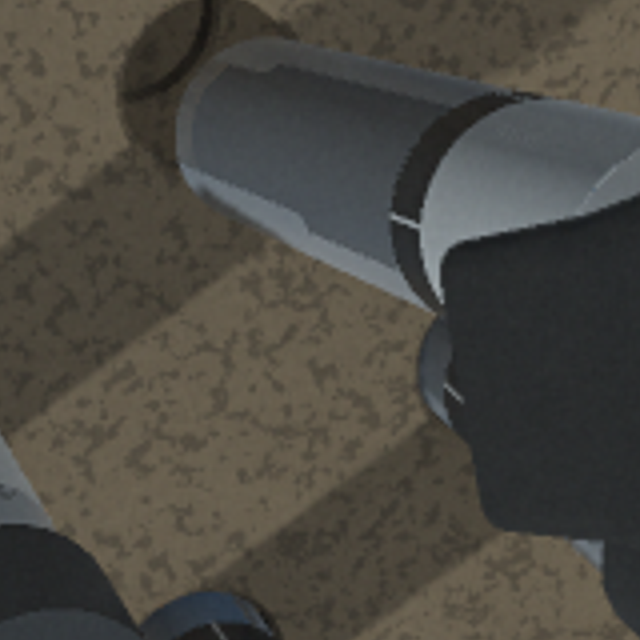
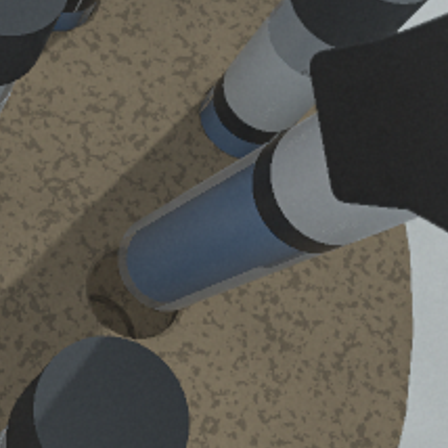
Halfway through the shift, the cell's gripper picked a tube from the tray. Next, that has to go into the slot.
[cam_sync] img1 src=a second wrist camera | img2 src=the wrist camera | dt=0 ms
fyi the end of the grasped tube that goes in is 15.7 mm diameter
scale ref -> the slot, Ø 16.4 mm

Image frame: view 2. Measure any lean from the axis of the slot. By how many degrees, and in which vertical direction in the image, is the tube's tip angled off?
9° up
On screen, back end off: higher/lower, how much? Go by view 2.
Lower, 9°
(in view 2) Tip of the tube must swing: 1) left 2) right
2
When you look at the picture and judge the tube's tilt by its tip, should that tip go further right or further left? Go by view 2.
The tip should go further right.
